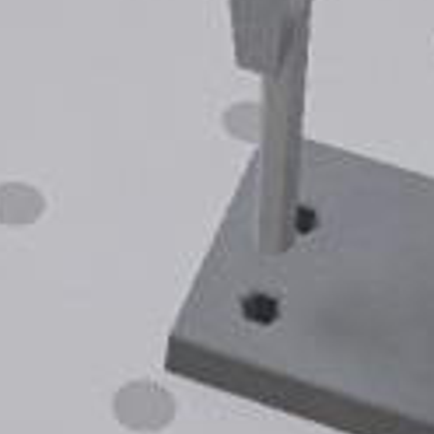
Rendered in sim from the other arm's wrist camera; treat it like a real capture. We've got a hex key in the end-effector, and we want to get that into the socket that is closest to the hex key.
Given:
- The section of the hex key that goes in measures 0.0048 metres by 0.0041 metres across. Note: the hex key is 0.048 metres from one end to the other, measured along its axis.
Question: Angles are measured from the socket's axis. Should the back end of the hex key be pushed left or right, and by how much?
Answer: Right, 4°
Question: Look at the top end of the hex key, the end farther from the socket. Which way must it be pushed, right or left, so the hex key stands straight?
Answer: Right
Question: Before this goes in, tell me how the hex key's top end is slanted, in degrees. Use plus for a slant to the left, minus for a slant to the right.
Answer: +4°
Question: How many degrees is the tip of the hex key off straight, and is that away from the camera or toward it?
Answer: 4°, toward the camera
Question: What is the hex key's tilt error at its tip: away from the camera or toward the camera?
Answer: The tip is off by 4° toward the camera.
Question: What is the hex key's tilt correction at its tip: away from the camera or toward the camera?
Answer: The tip needs 4° away from the camera.
